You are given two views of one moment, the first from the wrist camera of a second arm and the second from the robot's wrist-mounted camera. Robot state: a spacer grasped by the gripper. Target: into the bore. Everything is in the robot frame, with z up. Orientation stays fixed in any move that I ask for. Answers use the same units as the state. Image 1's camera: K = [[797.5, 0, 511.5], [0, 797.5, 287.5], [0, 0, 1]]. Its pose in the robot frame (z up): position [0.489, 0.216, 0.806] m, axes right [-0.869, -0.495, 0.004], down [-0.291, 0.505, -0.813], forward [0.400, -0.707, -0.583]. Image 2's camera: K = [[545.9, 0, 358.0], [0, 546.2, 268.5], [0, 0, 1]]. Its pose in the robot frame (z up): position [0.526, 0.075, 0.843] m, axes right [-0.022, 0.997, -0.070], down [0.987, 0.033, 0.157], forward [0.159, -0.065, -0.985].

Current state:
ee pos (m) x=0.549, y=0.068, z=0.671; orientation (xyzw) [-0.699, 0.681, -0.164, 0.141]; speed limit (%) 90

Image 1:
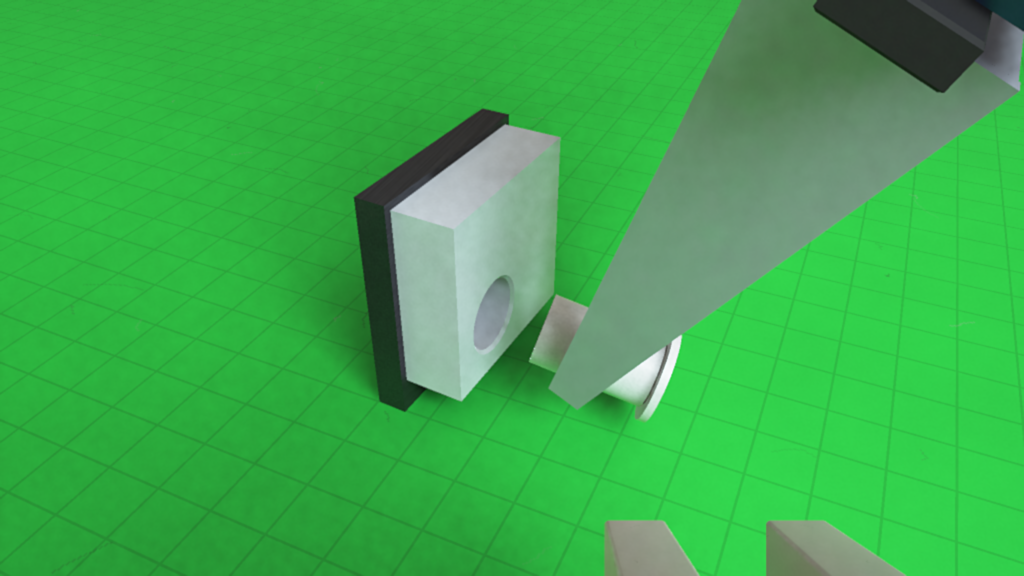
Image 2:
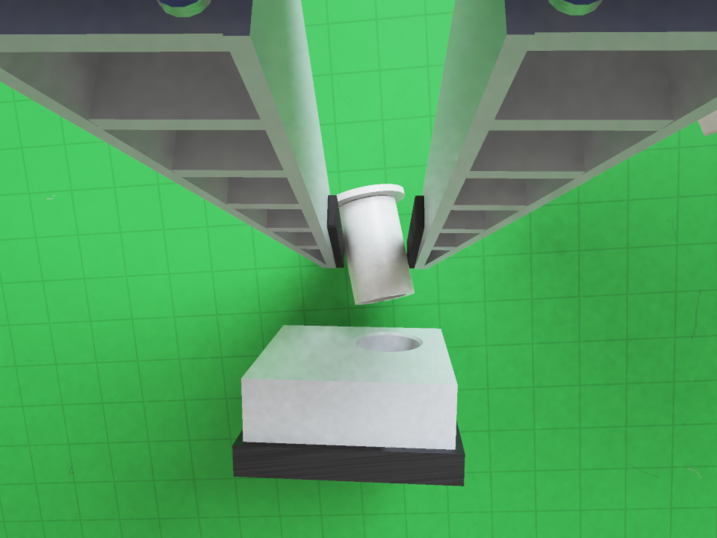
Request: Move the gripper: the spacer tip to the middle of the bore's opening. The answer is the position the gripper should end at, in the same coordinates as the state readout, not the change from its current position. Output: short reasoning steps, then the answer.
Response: Now at x=0.549, y=0.068, z=0.671
Move by x=0.013, y=0.001, z=0.000
x: 0.549 + 0.013 = 0.562
y: 0.068 + 0.001 = 0.069
z: 0.671 + 0.000 = 0.671
Answer: x=0.562, y=0.069, z=0.671
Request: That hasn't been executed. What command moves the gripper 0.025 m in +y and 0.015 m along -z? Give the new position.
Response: x=0.549, y=0.093, z=0.656
